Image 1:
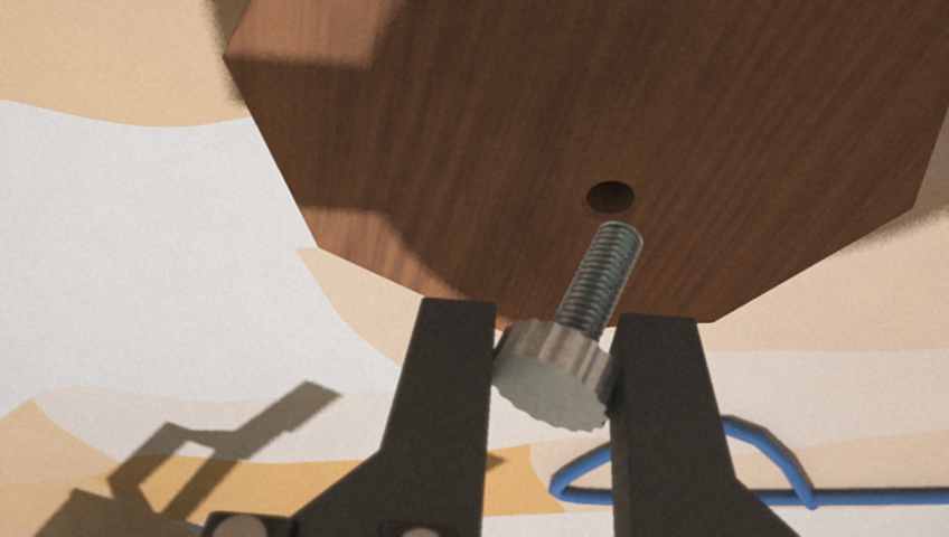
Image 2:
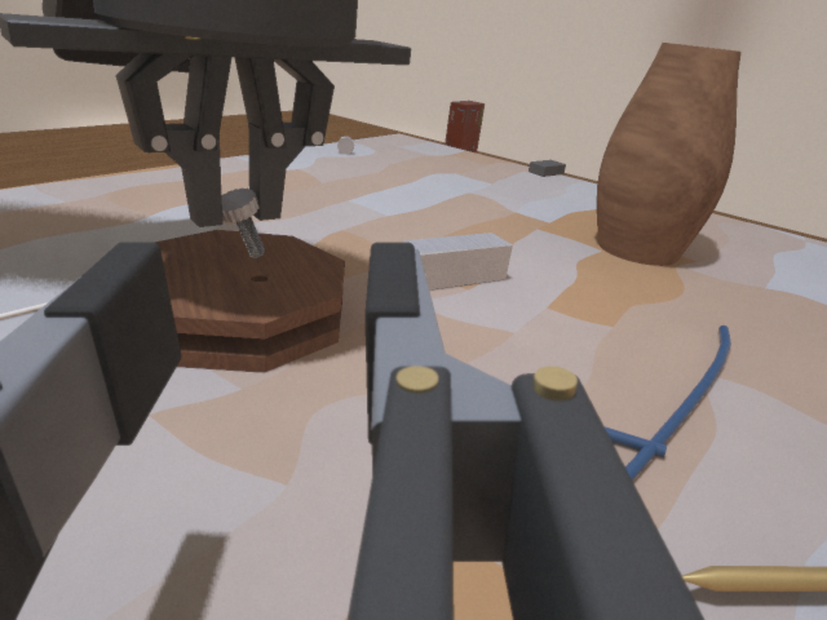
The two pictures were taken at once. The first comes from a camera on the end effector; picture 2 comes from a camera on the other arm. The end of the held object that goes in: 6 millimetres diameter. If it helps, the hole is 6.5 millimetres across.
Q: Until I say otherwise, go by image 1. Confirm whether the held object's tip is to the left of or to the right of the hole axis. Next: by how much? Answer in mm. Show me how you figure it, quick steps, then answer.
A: Tip at [621, 236], hole at [610, 201]
Gap along the axis ≈ 8.6 mm
Pushed straight in, it lands at [618, 186]
Its miss has a component of 8.3 px to the right
Scale that way ≈ 7.65 px/mm
Offset = 8.3 / 7.65 = 1.1 mm
Answer: right, 1.1 mm

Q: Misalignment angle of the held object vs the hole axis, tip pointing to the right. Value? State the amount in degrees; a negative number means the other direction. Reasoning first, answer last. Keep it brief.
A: Tip at [621, 236]
20 mm back along its center line: [559, 364]
If it were straight, that would be at [629, 374]
The difference has a component of 69.9 px to the left
At about 9.18 px/mm, that's 69.9 / 9.18 = 7.6 mm
Its tail end leans asin(7.6 / 20) = 22° that way, so its tip points to the right
Answer: +22

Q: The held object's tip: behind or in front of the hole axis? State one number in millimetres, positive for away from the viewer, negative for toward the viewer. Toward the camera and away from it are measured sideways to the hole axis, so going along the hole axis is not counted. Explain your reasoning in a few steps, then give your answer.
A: Image 1: tip at [621, 236], hole at [610, 201]
Image 2: tip at [257, 253], hole at [259, 277]
Let g be the gap along the axis, d the offset away from image 1's camera, and s the offset to the right in image 1
s ≈ 1.1 mm
In image 1 it looks 4.4 mm out along the axis: 0.72 g + 0.69 d = 4.4
In image 2 it looks 9.0 mm out along the axis: 0.91 g - 0.34 d + 0.24 s = 9.0
Solving: g = 8.6 mm, d = -2.6 mm
Answer: -2.6
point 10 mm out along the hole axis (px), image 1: [613, 259]
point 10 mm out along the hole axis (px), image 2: [259, 252]
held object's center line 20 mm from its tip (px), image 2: [239, 209]
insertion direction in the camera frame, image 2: [-0.10, 0.88, 0.46]
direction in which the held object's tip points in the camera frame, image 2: [0.17, 0.71, 0.68]
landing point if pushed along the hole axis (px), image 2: [257, 274]
